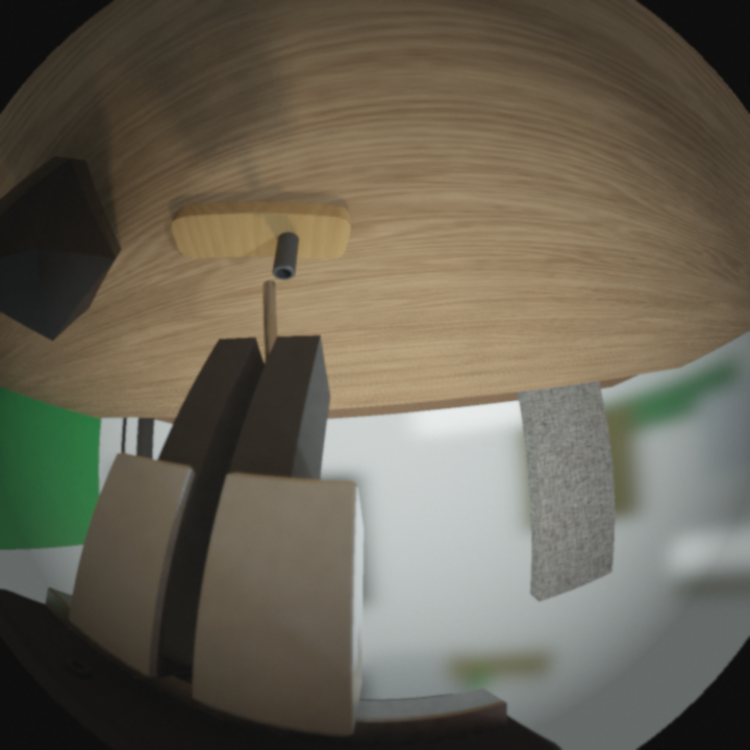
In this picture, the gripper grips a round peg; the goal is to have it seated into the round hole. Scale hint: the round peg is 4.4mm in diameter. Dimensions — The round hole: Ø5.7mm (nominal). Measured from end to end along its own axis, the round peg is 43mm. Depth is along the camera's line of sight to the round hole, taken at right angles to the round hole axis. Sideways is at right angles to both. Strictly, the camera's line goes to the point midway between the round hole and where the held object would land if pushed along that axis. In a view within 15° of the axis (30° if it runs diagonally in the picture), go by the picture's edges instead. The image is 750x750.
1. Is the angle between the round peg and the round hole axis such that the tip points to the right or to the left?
left
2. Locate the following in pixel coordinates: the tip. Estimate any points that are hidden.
(269, 282)
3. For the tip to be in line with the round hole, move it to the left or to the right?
right
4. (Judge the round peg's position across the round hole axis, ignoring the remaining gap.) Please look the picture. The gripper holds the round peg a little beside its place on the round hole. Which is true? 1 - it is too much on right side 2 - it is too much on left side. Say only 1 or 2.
2
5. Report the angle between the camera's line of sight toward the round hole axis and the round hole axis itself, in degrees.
52
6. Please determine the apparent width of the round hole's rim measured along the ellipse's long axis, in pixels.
17
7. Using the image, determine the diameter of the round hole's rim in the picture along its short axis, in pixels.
10
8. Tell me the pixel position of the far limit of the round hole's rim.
(282, 278)
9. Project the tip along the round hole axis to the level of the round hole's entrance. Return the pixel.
(270, 275)
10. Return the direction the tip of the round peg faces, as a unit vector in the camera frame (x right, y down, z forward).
[-0.19, -0.94, 0.28]
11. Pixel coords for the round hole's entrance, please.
(283, 273)
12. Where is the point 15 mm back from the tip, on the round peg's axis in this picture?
(270, 321)
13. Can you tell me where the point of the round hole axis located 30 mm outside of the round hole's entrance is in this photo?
(276, 356)
